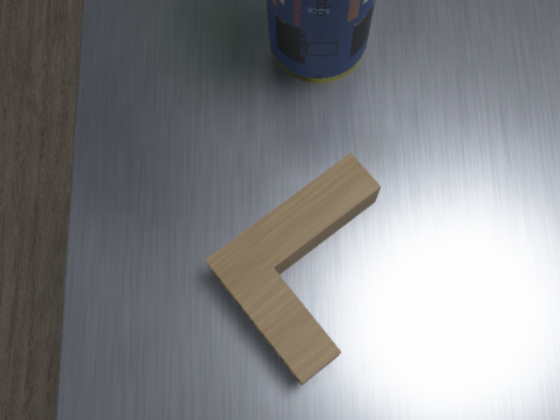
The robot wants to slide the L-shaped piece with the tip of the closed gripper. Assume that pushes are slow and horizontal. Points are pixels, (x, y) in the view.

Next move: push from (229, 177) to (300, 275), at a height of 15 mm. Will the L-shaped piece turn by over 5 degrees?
No.
